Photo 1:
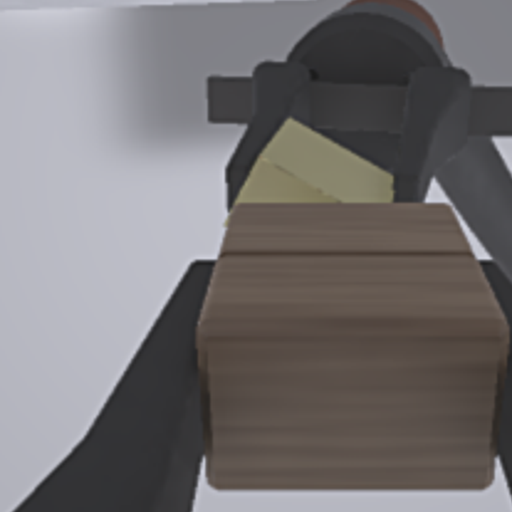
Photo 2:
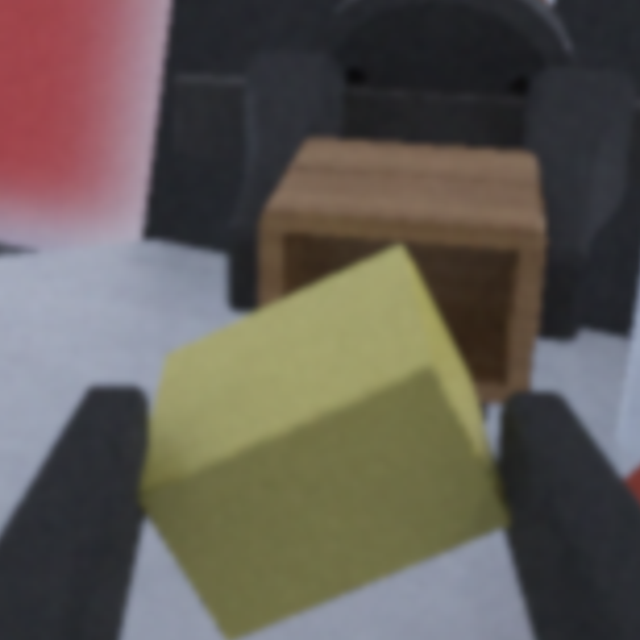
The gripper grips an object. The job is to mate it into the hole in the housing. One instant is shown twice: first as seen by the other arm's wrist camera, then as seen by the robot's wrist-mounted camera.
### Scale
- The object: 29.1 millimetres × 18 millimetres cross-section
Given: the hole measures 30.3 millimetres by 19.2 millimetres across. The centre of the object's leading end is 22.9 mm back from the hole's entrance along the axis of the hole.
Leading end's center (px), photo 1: (303, 227)
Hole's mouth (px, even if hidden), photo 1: (341, 271)
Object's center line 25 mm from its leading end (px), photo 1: (322, 183)
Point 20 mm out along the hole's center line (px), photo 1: (338, 221)
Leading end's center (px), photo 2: (318, 364)
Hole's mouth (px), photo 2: (396, 309)
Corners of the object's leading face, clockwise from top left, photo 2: (165, 352), (401, 243), (469, 376), (240, 477)
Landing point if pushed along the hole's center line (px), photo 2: (343, 286)
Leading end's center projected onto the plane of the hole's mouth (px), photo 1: (300, 284)

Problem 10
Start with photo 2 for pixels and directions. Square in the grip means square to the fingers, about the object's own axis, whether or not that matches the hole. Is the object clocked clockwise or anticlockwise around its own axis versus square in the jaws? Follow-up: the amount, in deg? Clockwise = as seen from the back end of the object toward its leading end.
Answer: Anticlockwise, 28°

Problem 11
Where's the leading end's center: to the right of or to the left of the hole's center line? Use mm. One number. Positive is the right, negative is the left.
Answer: -7.4

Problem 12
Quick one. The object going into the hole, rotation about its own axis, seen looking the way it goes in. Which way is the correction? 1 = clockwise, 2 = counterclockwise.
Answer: 1

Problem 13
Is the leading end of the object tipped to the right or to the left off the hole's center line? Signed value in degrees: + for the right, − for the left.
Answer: -9

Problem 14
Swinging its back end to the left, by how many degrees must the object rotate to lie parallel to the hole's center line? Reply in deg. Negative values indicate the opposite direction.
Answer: +9

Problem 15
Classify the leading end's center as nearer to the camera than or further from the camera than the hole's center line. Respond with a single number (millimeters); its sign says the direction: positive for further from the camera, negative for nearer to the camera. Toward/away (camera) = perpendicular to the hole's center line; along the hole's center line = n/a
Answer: -1.1
